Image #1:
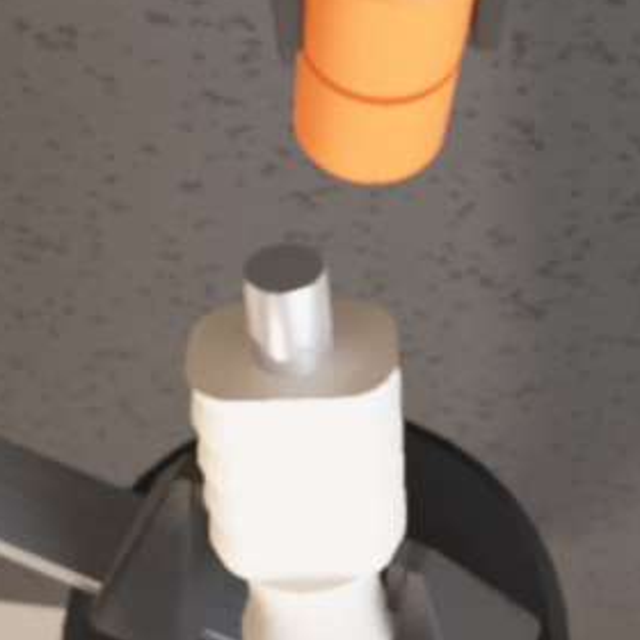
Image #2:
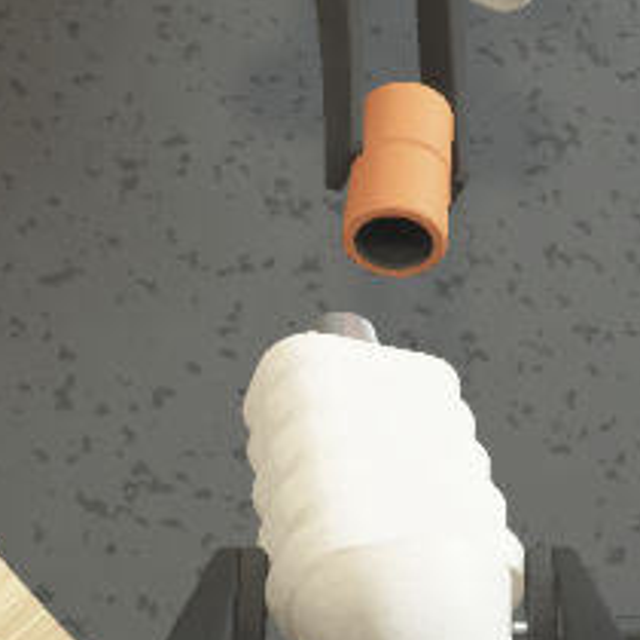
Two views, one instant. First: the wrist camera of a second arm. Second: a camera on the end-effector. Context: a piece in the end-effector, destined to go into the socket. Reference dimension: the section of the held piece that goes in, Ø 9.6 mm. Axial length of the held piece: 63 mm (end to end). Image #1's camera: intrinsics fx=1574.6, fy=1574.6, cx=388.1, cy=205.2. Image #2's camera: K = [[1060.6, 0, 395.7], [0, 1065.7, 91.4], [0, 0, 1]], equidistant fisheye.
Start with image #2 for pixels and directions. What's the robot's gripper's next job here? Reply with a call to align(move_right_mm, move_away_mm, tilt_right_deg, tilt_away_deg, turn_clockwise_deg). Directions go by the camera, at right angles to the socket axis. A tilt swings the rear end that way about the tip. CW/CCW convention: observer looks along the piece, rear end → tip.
align(6.0, 6.3, -13, 18, 0)
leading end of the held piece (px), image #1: (284, 268)
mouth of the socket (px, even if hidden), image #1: (368, 121)
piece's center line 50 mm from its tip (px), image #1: (312, 561)
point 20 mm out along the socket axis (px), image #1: (353, 224)
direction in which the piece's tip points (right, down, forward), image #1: [-0.04, -0.80, -0.60]
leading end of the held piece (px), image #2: (337, 341)
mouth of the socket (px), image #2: (393, 243)
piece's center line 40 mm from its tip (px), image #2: (396, 580)
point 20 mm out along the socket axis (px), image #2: (382, 354)
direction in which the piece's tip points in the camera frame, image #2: [-0.18, -0.39, 0.90]
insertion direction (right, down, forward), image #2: [0.07, -0.63, 0.77]
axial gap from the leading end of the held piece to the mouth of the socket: 23.3 mm
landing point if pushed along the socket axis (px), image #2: (355, 208)
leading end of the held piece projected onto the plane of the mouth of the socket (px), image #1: (293, 151)
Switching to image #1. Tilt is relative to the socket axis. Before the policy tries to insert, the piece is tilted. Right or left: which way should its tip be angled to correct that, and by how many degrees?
Right, 8.6 degrees
